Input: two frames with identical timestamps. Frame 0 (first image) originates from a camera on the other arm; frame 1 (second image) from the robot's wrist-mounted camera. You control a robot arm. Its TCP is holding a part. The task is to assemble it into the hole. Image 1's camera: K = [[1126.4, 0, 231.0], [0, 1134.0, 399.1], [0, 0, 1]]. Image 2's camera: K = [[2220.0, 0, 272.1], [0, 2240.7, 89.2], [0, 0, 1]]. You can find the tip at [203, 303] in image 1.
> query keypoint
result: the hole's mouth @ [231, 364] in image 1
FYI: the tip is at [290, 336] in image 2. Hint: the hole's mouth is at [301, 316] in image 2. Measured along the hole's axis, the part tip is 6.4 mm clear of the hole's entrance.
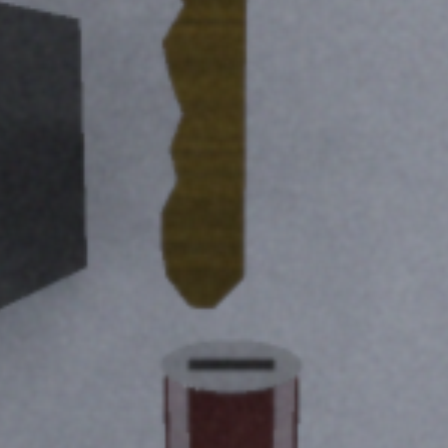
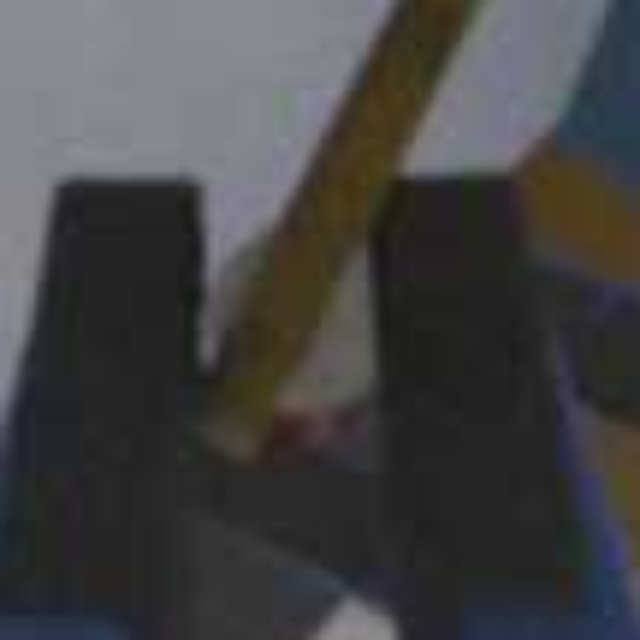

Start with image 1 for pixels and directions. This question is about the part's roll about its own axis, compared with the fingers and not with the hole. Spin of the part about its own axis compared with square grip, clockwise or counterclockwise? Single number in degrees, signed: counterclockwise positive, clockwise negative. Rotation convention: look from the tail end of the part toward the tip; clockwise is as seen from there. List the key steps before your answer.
Across its tip, its midline runs from [191, 302] to [215, 303]
Square in the fingers, that would run from [192, 305] to [214, 301]
So it's rolled about 28° clockwise
So: -28
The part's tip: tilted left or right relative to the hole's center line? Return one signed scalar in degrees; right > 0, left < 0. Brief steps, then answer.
Tip at [203, 303]
20 mm back along its center line: [201, 87]
If it were straight, that would be at [201, 85]
The difference has a component of 0.3 px right
At about 11.4 px/mm, that's 0.3 / 11.4 = 0.0 mm
Its tail end leans asin(0.0 / 20) = 0° that way
So: 0
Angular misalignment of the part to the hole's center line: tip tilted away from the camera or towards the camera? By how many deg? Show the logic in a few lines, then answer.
If it were straight, the part would be seen about 72° from end-on
It's seen about 68° from end-on
Its tail end leans 72 - 68 = 4° towards the camera, so its tip points away from the camera
So: away, 4 deg
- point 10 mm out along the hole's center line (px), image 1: [231, 264]
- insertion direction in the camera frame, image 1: [0.00, 0.92, 0.39]
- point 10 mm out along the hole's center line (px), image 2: [302, 289]
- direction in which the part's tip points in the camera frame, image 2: [-0.05, 0.26, 0.97]
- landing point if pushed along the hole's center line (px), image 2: [290, 351]
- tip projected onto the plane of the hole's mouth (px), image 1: [204, 365]
